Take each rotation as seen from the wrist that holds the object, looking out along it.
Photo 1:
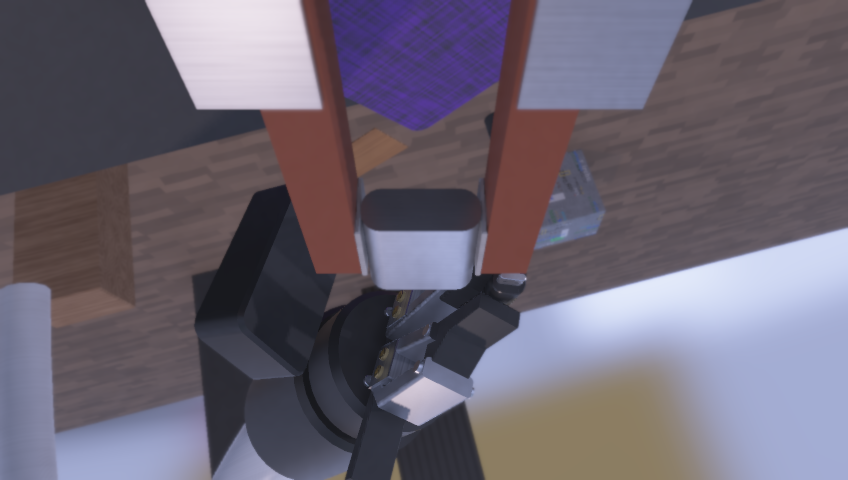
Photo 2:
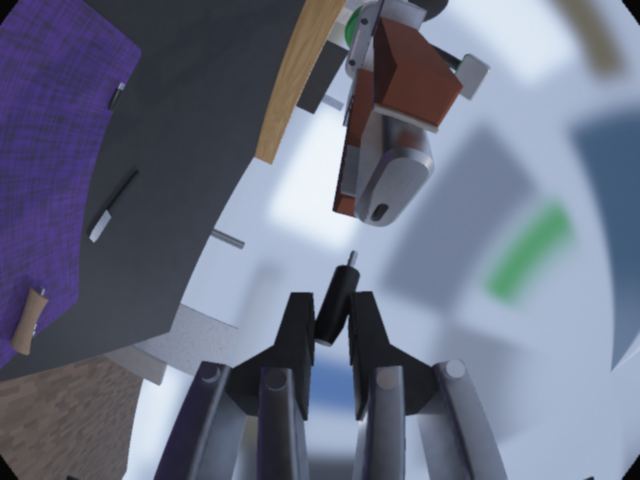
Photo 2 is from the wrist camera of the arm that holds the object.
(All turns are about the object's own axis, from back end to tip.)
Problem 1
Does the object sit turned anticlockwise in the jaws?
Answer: no
